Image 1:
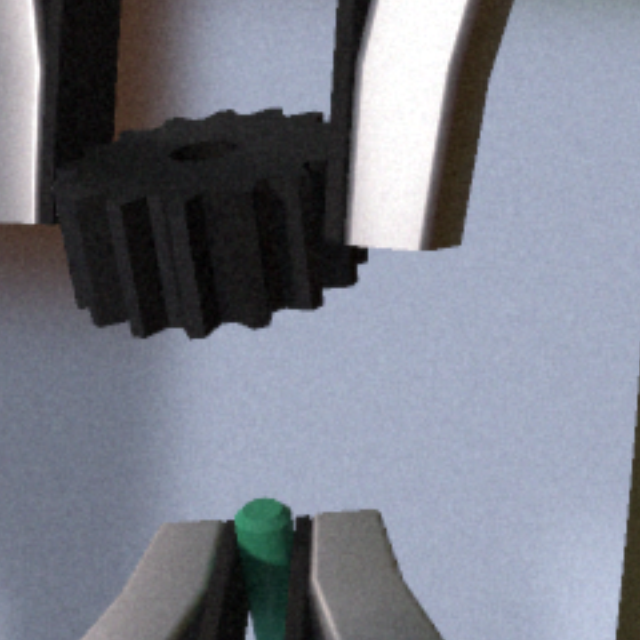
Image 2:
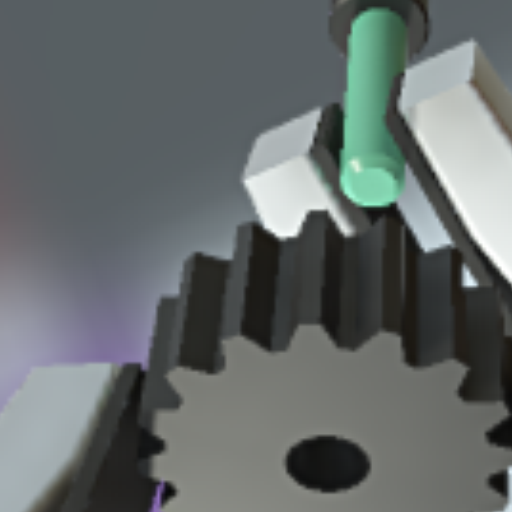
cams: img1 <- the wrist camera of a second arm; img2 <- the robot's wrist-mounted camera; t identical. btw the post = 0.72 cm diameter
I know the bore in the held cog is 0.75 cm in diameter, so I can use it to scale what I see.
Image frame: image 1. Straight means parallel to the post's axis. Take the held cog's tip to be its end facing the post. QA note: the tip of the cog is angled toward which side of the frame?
Right
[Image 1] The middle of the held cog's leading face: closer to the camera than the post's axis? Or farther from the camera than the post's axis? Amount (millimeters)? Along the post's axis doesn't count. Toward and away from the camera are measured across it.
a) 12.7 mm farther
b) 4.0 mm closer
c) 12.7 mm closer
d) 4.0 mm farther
d
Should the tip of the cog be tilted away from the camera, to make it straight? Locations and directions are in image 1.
No
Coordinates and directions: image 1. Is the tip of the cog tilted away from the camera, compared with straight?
Yes
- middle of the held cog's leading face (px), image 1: (221, 270)
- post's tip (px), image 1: (262, 508)
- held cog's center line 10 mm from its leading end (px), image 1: (208, 188)
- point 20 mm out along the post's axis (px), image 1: (242, 362)
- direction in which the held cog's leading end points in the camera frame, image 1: [0.05, 0.87, 0.49]
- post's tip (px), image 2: (373, 186)
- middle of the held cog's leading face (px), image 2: (332, 349)
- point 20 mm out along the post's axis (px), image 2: (369, 303)
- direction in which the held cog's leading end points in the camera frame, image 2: [-0.08, -0.61, 0.78]
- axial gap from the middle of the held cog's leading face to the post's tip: 29.9 mm
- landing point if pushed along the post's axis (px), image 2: (343, 166)
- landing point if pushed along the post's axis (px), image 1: (250, 492)
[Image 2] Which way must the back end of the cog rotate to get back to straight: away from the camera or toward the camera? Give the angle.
Toward the camera, 3°
